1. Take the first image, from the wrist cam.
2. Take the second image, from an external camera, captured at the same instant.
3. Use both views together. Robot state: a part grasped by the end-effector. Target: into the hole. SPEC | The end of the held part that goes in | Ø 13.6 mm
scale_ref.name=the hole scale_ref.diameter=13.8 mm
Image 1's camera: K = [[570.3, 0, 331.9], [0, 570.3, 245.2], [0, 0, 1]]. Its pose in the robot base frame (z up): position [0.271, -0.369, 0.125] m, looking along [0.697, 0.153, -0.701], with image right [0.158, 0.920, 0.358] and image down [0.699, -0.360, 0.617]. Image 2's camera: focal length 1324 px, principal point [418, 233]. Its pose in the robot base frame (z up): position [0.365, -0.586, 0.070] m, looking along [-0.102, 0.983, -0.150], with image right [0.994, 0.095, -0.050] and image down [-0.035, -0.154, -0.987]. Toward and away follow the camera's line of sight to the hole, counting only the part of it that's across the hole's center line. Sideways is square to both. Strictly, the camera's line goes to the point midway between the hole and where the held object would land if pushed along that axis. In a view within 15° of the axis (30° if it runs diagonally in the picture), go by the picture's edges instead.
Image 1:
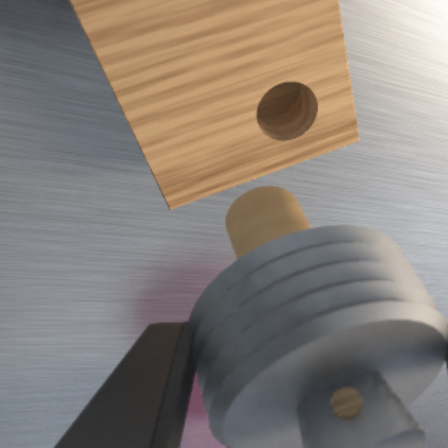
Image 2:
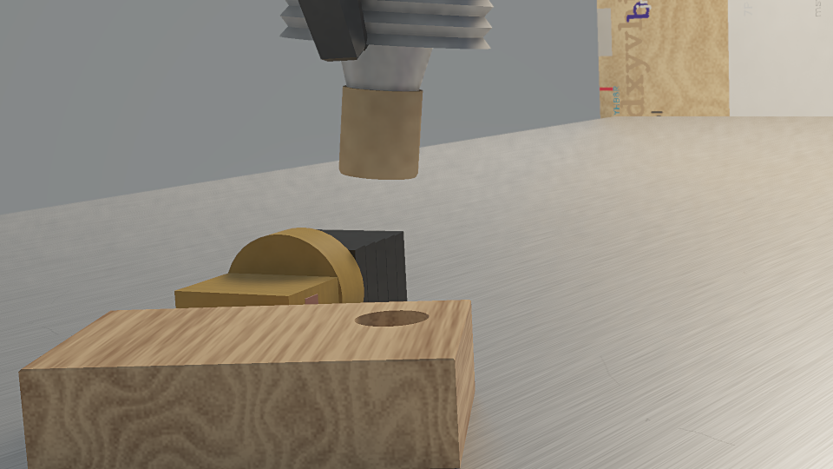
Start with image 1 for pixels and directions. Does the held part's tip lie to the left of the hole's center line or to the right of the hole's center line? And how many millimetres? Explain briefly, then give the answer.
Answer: Tip at [261, 214], hole at [287, 112]
Gap along the axis ≈ 28.1 mm
Pushed straight in, it lands at [225, 137]
Its miss has a component of 66.3 px to the left
Scale that way ≈ 4.68 px/mm
Offset = 66.3 / 4.68 = 14.2 mm
Answer: left, 14.2 mm
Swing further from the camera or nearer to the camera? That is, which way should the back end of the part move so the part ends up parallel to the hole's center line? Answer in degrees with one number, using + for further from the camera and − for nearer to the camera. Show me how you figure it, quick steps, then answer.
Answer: If it were straight, the part would be seen about 39° from end-on
It's seen about 46° from end-on
Its back end leans 46 - 39 = 7° further from the camera, so its tip points nearer to the camera
Answer: -7
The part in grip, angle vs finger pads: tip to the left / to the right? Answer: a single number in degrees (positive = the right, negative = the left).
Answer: -21
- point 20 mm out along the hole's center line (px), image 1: [319, 159]
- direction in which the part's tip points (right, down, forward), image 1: [-0.36, -0.69, 0.62]
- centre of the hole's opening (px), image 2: [391, 318]
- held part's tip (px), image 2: [378, 174]
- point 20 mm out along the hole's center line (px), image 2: [385, 210]
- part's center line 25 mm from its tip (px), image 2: [386, 26]
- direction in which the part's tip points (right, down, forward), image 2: [-0.06, 0.98, 0.17]
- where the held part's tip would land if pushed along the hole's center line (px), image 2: [387, 335]
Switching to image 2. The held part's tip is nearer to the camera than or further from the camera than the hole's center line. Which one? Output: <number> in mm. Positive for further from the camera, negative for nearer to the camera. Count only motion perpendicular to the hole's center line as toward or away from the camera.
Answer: -14.3
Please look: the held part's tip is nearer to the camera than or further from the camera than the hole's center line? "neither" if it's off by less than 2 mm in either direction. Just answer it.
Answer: nearer
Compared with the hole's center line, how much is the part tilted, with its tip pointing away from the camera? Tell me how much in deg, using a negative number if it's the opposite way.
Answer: 2
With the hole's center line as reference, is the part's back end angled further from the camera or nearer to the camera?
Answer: nearer
